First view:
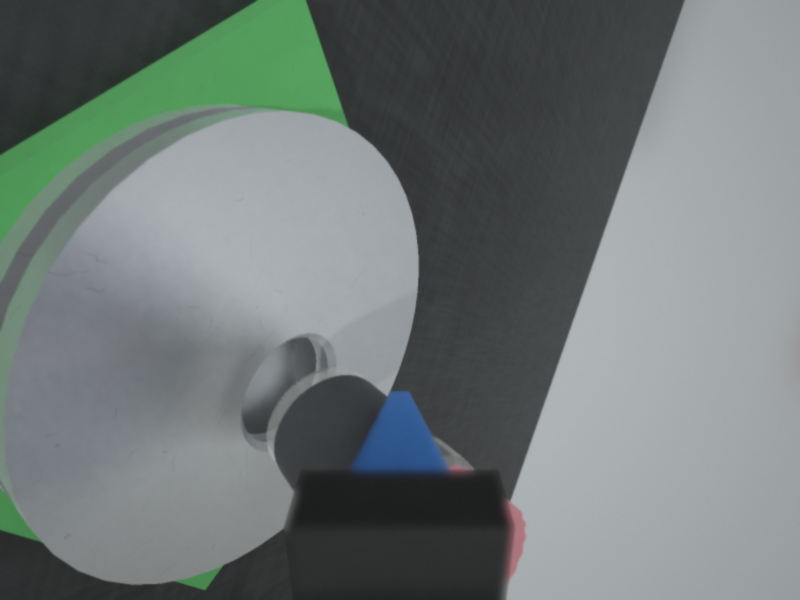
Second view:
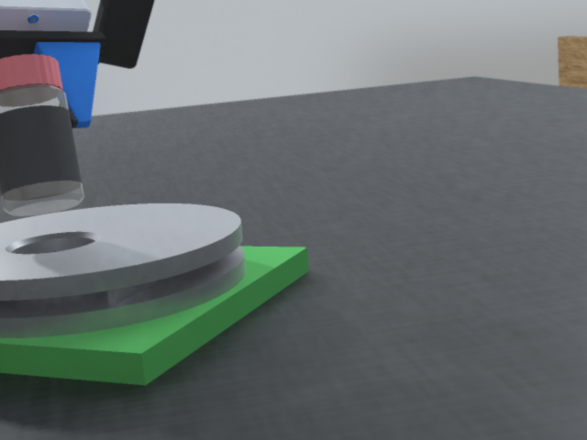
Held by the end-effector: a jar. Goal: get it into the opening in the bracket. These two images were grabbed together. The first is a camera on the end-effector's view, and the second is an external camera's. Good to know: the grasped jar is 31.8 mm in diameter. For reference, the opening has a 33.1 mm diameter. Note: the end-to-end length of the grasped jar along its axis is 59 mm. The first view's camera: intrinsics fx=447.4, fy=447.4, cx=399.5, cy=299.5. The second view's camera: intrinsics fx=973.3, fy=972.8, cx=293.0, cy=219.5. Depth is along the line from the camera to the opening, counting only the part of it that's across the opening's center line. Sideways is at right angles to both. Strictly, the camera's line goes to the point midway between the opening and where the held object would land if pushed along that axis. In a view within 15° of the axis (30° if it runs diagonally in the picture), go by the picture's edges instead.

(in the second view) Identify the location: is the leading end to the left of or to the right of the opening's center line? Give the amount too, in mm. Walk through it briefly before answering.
Leading end at [45, 207], opening at [53, 242]
Gap along the axis ≈ 13.8 mm
Pushed straight in, it lands at [49, 241]
Its miss has a component of 3.1 px to the left
Scale that way ≈ 2.57 px/mm
Offset = 3.1 / 2.57 = 1.2 mm
So: Left, 1.2 mm
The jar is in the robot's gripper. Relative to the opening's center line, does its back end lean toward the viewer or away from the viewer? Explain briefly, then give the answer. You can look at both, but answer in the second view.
If it were straight, the jar would be seen about 80° from end-on
It's seen about 100° from end-on
Its back end leans 100 - 80 = 20° away from the viewer, so its leading end points toward the viewer
So: Away
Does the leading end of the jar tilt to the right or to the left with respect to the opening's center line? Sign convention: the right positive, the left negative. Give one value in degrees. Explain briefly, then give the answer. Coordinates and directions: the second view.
Leading end at [45, 207]
50 mm back along its center line: [24, 88]
If it were straight, that would be at [27, 82]
The difference has a component of 4.2 px to the left
At about 2.6 px/mm, that's 4.2 / 2.6 = 1.6 mm
Its back end leans asin(1.6 / 50) = 2° that way, so its leading end points to the right
So: 2
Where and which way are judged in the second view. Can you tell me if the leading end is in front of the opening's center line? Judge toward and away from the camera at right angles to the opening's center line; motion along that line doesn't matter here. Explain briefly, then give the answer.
The second view: leading end at [45, 207], opening at [53, 242]
The first view: leading end at [320, 417], opening at [293, 392]
Let g be the gap along the axis, d the offset away from the second view's camera, and s the offset to the right in the second view
s ≈ -1.2 mm
In the second view it looks 14.1 mm out along the axis: 0.98 g + 0.2 d = 14.1
In the first view it looks 9.8 mm out along the axis: 0.79 g - 0.54 d - 0.27 s = 9.8
Solving: g = 13.8 mm, d = 2.7 mm
So: No
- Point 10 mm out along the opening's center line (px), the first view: [318, 406]
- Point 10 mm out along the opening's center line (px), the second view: [49, 218]
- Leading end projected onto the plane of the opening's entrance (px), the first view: [286, 397]
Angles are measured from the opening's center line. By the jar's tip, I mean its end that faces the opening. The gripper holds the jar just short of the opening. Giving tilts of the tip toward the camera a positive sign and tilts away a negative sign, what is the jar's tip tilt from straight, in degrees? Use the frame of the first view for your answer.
-17°
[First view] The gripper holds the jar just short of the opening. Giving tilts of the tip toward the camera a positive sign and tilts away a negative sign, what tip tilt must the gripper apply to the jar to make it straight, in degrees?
+17°
